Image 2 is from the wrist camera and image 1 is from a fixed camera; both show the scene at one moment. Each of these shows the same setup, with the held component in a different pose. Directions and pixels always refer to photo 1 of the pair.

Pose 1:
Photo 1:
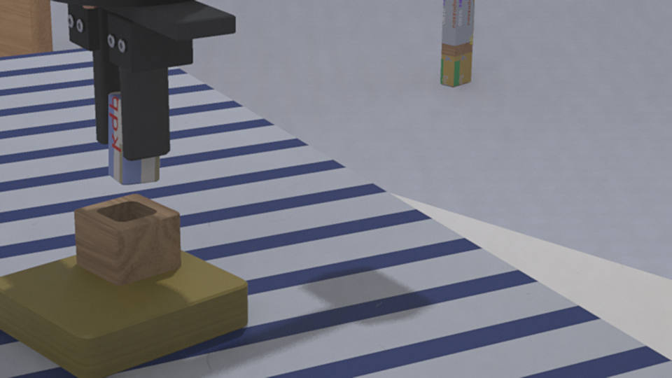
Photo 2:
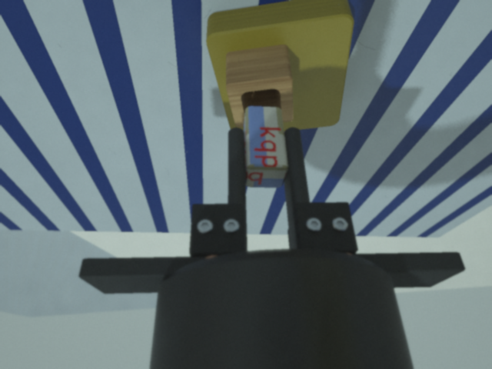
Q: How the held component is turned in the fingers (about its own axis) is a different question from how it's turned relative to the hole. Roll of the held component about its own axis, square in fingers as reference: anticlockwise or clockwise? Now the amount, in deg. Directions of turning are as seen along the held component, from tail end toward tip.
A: Clockwise, 3°

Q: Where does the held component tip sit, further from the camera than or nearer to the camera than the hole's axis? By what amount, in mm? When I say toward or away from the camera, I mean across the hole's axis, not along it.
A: Further, 2.1 mm

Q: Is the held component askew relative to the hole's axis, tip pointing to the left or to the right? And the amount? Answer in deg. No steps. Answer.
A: Left, 2°

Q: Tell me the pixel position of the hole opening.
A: (126, 211)

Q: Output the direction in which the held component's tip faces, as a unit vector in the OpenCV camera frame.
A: [-0.05, 0.95, 0.30]

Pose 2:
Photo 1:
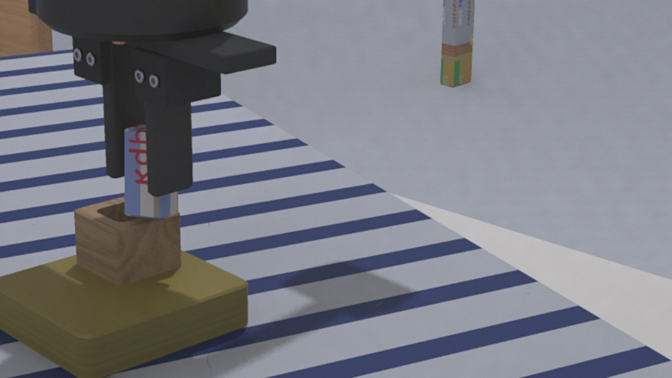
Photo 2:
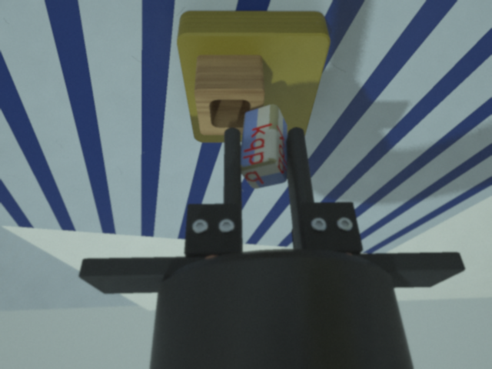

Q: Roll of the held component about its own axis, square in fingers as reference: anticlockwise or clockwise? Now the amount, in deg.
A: Anticlockwise, 26°

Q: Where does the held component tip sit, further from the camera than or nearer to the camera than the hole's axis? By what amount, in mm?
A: Nearer, 12.5 mm

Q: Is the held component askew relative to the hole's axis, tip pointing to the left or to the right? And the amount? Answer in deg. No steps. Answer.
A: Left, 2°

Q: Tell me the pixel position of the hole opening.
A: (126, 211)

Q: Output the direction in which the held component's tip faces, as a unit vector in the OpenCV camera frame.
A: [-0.02, 0.98, 0.18]

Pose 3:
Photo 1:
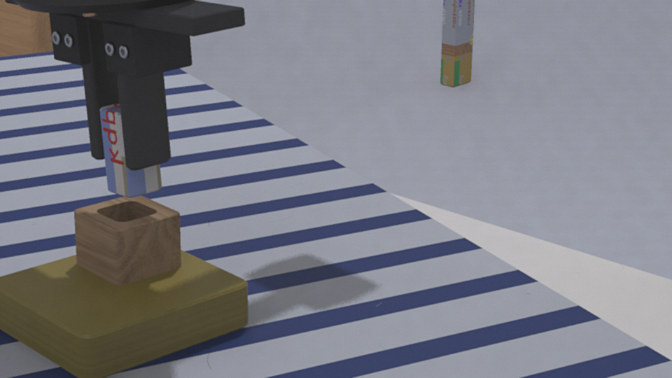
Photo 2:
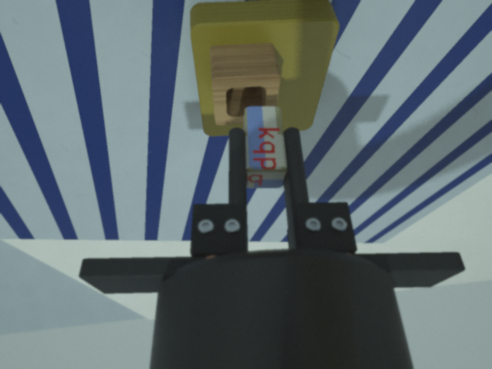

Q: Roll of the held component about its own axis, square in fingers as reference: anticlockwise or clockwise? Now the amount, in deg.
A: 0°

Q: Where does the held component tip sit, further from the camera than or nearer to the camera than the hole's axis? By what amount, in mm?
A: Nearer, 4.8 mm

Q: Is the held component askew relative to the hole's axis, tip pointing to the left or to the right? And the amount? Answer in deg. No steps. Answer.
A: Right, 3°

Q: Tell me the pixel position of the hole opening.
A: (126, 211)

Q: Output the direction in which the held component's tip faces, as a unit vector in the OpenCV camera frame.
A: [0.05, 0.95, 0.29]
